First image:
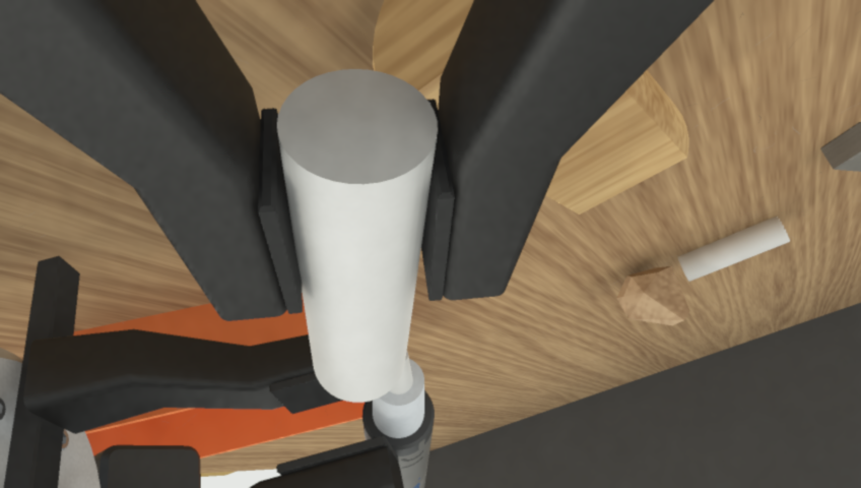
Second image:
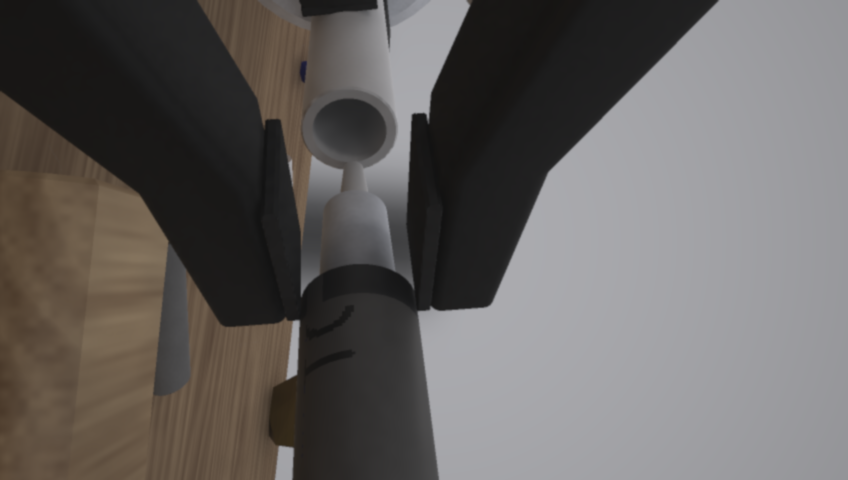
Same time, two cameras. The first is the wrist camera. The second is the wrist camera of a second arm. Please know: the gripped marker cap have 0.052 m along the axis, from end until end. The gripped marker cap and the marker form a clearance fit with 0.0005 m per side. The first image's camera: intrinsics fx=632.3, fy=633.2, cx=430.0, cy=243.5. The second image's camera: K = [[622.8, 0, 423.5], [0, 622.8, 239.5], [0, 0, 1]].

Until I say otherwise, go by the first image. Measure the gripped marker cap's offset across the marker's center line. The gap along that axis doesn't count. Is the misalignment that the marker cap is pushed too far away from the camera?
No
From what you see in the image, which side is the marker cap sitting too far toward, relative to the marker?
The left
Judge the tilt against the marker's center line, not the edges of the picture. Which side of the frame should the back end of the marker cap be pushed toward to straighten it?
Left
